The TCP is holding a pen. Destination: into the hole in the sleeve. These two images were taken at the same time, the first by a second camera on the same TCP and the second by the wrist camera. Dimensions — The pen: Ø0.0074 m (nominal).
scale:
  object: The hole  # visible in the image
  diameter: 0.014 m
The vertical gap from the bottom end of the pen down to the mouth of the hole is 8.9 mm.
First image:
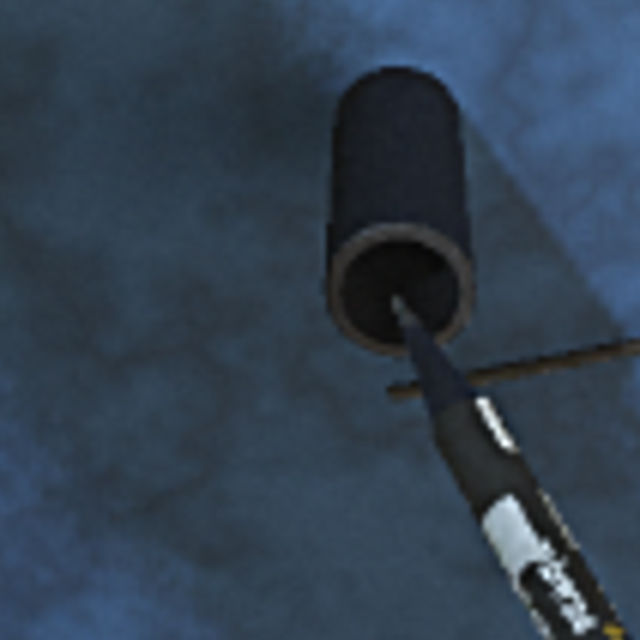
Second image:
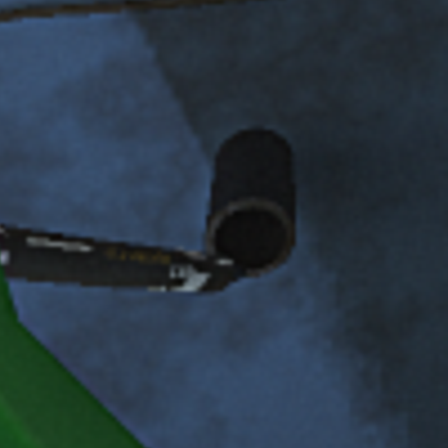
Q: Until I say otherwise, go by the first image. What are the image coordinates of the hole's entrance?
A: (400, 293)
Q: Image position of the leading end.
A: (395, 299)
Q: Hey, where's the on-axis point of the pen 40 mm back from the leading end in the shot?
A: (557, 588)
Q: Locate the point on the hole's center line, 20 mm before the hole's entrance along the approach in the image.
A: (402, 384)
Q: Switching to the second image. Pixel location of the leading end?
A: (247, 275)
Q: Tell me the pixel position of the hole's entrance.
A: (249, 239)
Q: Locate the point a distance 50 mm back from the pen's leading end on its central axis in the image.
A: (143, 267)
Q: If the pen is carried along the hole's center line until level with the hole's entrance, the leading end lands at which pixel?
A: (248, 258)
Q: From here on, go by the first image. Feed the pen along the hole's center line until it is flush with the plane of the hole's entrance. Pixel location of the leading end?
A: (395, 262)
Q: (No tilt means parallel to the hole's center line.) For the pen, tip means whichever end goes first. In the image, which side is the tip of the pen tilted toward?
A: Left
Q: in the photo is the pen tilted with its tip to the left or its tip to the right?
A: left
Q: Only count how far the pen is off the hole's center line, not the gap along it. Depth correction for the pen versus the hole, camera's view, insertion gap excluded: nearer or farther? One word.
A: farther
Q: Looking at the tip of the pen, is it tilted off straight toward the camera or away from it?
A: Toward
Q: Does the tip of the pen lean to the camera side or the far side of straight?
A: It leans to the camera side, by 22.1°.
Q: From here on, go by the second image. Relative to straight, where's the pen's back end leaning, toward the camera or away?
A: It's leaning toward the camera.
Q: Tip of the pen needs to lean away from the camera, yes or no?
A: No
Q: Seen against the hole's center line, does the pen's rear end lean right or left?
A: left
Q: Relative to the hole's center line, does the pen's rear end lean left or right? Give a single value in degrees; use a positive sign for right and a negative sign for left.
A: -19.0
